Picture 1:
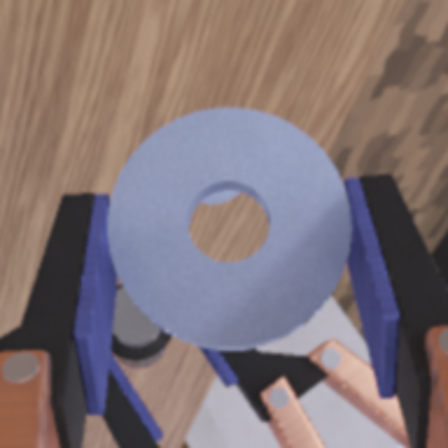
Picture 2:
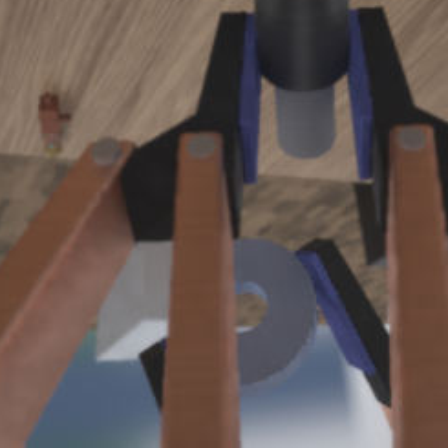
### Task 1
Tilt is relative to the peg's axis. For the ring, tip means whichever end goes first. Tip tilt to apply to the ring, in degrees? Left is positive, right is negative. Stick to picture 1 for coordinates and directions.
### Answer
+6°
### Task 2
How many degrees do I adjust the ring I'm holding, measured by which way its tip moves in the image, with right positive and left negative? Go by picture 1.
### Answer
-6°
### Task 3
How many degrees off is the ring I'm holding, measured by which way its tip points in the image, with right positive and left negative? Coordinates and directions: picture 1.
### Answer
6°
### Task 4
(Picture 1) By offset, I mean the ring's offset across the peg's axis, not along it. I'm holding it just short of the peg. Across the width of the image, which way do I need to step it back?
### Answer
To the left.
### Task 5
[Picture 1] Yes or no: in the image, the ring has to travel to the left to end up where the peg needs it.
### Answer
Yes
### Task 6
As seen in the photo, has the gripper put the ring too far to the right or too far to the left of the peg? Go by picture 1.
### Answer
It has put it too far to the right.
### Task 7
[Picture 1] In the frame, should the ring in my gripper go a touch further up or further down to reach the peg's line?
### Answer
down
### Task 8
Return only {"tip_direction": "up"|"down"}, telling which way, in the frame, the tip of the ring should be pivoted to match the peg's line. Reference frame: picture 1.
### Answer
{"tip_direction": "up"}
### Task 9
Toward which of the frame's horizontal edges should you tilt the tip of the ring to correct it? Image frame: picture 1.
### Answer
Toward the top edge
